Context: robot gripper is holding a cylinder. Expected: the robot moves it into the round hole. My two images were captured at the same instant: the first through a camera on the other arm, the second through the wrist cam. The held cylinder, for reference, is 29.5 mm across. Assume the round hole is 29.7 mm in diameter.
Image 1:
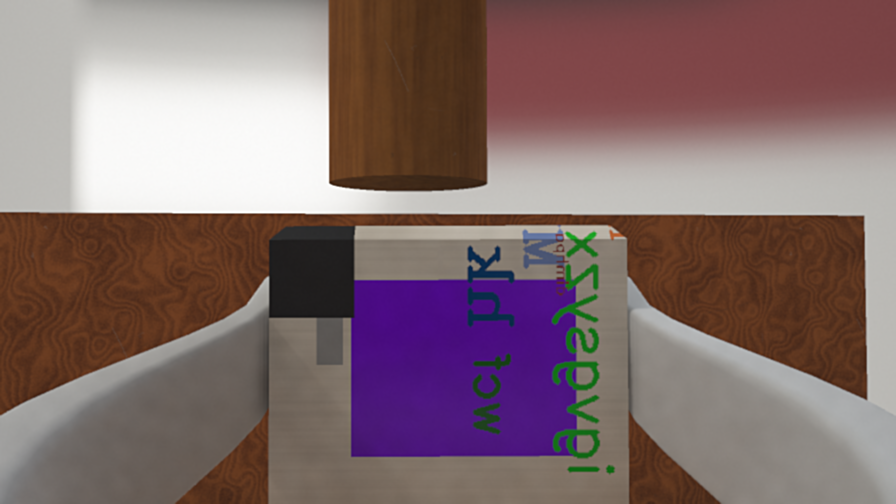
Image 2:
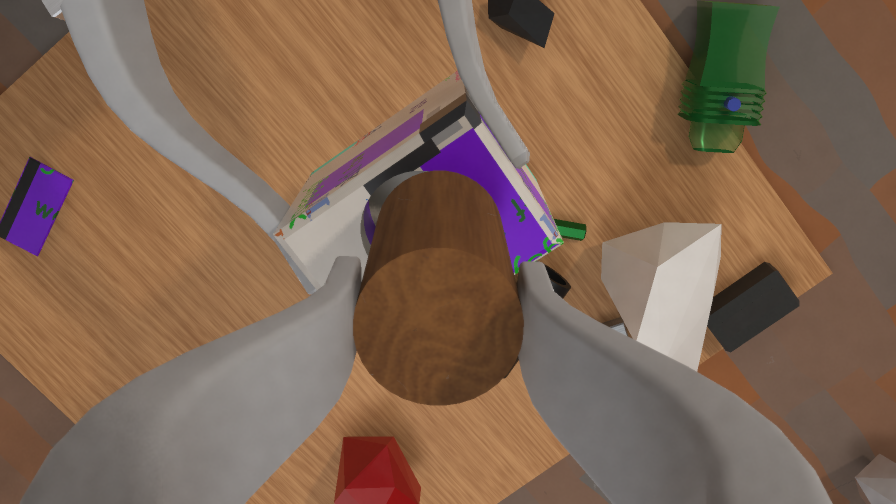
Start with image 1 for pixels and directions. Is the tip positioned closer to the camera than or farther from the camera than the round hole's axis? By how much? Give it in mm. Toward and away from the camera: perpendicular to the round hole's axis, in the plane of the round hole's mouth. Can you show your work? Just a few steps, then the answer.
Image 1: tip at (408, 183), round hole at (435, 231)
Image 2: tip at (439, 231), round hole at (421, 229)
Let g be the gap along the axis, d the offset away from image 1's camera, and s the offset to the right in image 1
s ≈ -5.0 mm
In image 1 it looks 8.8 mm out along the axis: 1.0 g - 0.05 d = 8.8
In image 2 it looks 0.1 mm out along the axis: 0.29 g + 0.73 d + 0.62 s = 0.1
Solving: g = 8.8 mm, d = 0.9 mm
Final answer: farther, 0.9 mm
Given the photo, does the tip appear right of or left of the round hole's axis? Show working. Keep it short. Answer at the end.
Tip at (408, 183), round hole at (435, 231)
Gap along the axis ≈ 8.9 mm
Pushed straight in, it lands at (408, 231)
Its miss has a component of 26.8 px left
Scale that way ≈ 5.39 px/mm
Offset = 26.8 / 5.39 = 5.0 mm
Final answer: left
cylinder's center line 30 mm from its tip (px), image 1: (408, 24)
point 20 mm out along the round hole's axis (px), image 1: (434, 123)
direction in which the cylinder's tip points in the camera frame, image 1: [0.00, 1.00, -0.03]
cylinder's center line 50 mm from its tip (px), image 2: (438, 312)
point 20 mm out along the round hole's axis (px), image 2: (418, 255)
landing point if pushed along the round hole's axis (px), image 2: (439, 221)
